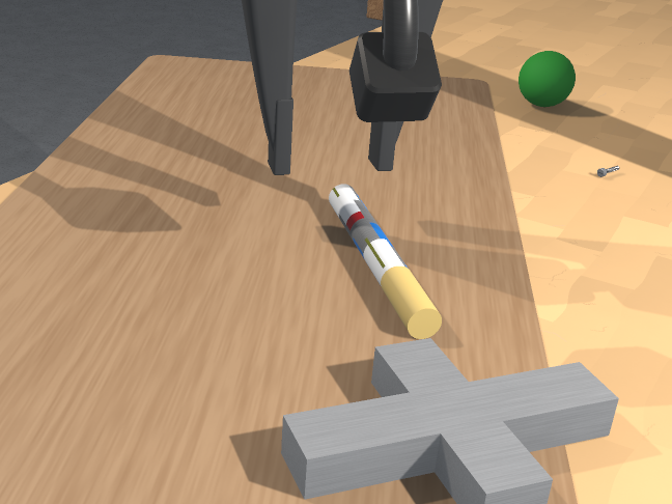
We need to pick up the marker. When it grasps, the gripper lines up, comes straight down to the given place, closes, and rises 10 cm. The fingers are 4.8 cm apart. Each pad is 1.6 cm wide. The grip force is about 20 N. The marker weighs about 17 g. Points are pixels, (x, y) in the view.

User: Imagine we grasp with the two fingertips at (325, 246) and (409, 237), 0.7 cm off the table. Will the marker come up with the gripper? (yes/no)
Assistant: yes
